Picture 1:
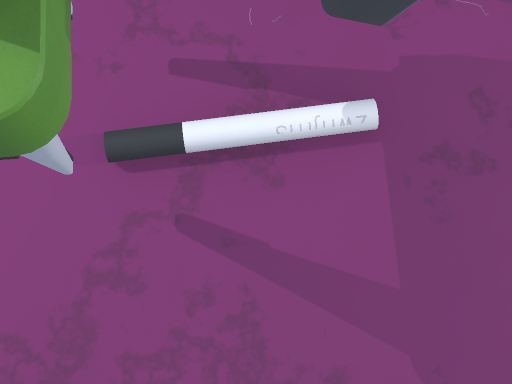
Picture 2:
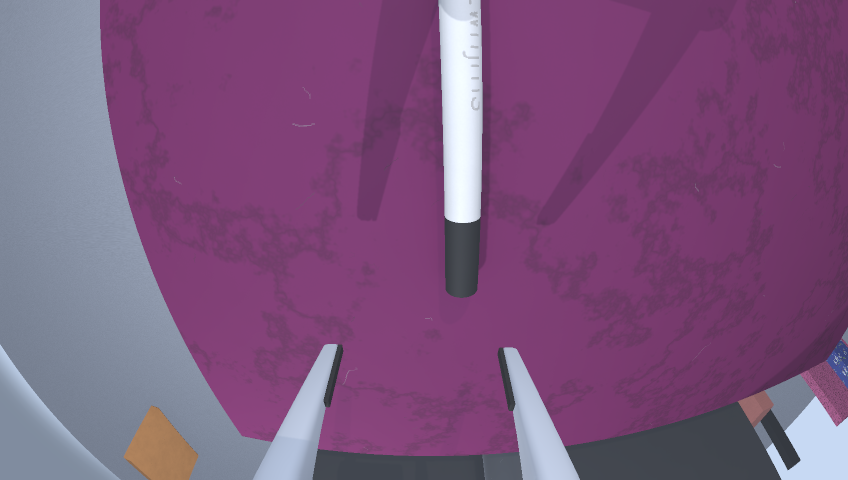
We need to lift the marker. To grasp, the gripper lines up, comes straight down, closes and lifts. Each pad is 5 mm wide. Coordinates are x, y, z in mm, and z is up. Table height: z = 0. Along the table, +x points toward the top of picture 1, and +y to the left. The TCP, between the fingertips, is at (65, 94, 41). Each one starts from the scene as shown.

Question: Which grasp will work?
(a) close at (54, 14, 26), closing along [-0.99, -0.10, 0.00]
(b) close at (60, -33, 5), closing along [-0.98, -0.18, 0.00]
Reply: (b)

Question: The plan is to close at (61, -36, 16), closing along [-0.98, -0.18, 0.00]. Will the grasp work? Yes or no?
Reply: No

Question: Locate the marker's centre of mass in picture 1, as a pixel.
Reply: (241, 130)

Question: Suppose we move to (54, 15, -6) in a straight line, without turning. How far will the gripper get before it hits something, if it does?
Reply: About 82 mm

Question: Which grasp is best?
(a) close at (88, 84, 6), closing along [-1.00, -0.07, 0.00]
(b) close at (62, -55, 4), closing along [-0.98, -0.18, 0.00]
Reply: (b)

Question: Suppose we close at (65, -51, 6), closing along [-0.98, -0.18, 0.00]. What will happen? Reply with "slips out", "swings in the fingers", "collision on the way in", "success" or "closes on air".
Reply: success

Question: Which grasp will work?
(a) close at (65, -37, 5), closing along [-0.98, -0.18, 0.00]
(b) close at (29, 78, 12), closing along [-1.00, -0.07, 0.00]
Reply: (a)

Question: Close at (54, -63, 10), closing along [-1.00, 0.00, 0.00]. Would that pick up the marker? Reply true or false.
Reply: false

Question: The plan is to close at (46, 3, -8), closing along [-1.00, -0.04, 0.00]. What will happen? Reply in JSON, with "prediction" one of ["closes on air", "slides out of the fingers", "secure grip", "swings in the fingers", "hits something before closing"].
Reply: {"prediction": "hits something before closing"}

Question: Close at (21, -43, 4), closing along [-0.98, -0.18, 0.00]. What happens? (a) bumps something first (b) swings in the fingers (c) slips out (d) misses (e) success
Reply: a
